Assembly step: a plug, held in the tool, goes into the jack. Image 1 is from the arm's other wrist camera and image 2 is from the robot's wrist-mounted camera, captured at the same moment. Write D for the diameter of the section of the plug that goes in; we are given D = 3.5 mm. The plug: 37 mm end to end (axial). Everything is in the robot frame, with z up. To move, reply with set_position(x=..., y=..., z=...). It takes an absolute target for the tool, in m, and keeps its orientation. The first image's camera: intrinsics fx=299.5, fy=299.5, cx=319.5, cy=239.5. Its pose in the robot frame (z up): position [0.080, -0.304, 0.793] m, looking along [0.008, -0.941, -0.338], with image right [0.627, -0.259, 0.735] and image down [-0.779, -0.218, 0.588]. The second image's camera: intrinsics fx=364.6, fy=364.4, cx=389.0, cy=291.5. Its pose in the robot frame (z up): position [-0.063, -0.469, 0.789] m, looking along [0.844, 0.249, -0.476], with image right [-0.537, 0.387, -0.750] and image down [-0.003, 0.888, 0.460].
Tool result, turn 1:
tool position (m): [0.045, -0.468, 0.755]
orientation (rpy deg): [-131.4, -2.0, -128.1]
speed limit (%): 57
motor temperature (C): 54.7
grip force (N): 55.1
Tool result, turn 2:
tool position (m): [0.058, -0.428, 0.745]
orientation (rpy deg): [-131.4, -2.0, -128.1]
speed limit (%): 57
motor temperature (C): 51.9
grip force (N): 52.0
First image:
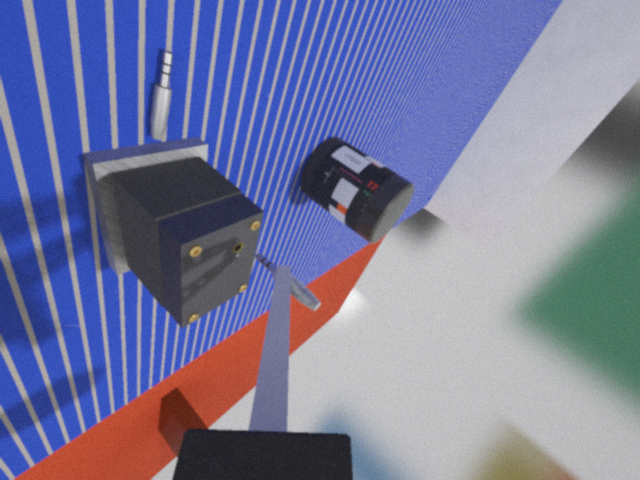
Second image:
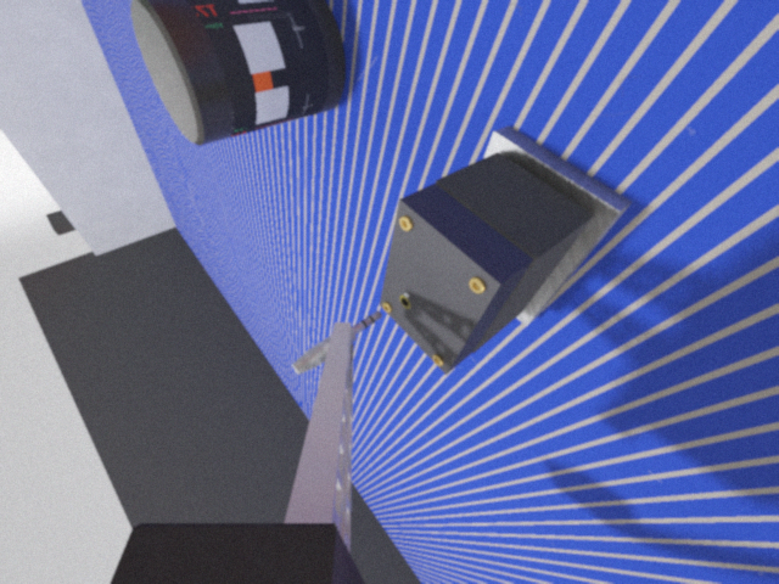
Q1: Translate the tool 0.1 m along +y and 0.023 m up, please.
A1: set_position(x=0.058, y=-0.328, z=0.768)

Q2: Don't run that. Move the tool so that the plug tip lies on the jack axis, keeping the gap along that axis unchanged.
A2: set_position(x=0.054, y=-0.428, z=0.745)
